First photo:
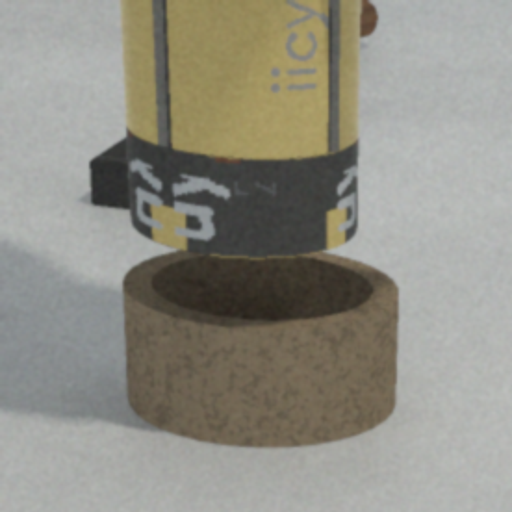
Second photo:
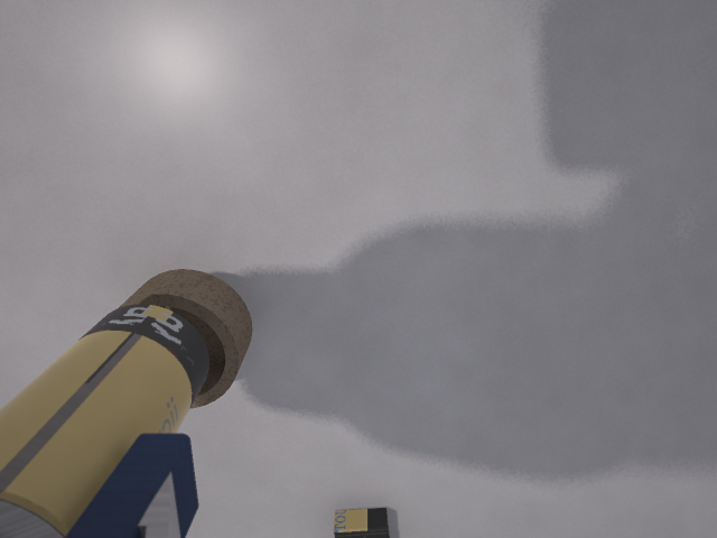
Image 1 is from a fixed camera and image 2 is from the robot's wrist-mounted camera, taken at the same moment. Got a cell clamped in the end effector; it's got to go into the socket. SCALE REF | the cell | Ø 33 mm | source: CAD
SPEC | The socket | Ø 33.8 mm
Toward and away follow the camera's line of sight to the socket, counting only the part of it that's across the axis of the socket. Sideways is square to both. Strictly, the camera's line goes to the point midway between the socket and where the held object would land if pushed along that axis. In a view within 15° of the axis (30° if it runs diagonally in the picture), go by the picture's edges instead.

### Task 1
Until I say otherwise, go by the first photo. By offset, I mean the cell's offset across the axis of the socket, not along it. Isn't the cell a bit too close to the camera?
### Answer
Yes

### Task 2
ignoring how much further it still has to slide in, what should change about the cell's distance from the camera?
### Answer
make it farther

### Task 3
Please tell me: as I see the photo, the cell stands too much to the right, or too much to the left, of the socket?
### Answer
Too much to the left

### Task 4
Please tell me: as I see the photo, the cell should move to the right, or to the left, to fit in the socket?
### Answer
To the right
